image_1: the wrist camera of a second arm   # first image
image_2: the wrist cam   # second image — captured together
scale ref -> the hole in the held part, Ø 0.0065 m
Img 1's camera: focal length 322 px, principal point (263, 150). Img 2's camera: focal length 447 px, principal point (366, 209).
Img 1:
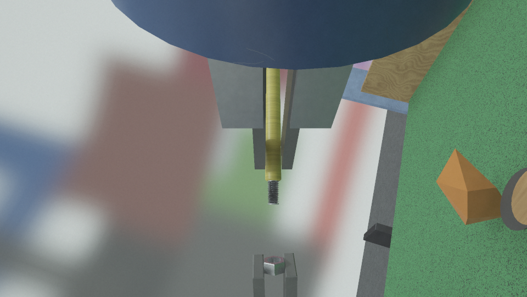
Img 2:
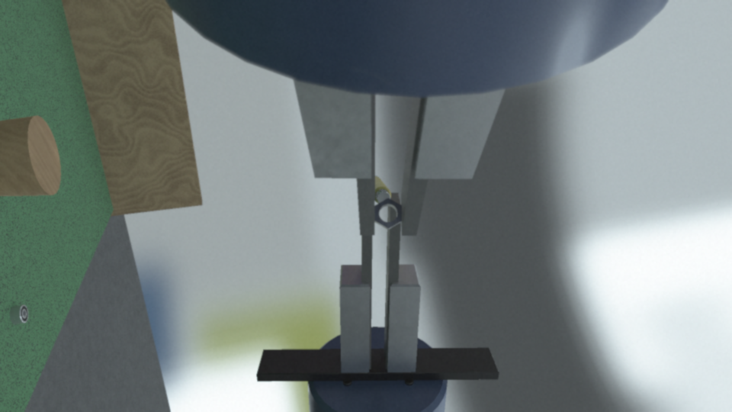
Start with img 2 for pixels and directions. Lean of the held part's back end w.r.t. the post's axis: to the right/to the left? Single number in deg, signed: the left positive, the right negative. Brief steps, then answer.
Leading end at (387, 214)
10 mm back along its center line: (388, 211)
If it were straight, that would be at (389, 218)
The difference has a component of 0.9 px to the left
At about 2.88 px/mm, that's 0.9 / 2.88 = 0.3 mm
Its back end leans asin(0.3 / 10) = 2° that way, so its leading end points to the right
=> 2
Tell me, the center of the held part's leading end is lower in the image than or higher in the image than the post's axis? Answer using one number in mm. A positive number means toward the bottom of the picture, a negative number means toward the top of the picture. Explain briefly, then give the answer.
Leading end at (387, 214), post at (383, 198)
Gap along the axis ≈ 25.9 mm
Pushed straight on, it lands at (383, 206)
Its miss has a component of 8.2 px toward the bottom of the picture
Scale that way ≈ 2.33 px/mm
Offset = 8.2 / 2.33 = 3.5 mm
=> 3.5
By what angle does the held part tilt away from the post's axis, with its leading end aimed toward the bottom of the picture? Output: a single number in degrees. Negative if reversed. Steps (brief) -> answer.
Leading end at (387, 214)
10 mm back along its center line: (388, 211)
If it were straight, that would be at (389, 218)
The difference has a component of 7.5 px toward the top of the picture
At about 2.86 px/mm, that's 7.5 / 2.86 = 2.6 mm
Its back end leans asin(2.6 / 10) = 15° that way, so its leading end points toward the bottom of the picture
=> 15
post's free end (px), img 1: (273, 204)
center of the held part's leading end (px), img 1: (273, 259)
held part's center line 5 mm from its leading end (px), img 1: (274, 270)
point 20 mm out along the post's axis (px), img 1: (273, 246)
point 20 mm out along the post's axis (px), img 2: (386, 203)
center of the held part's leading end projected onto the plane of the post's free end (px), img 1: (273, 204)
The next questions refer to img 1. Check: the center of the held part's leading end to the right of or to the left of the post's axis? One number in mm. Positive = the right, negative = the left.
0.1
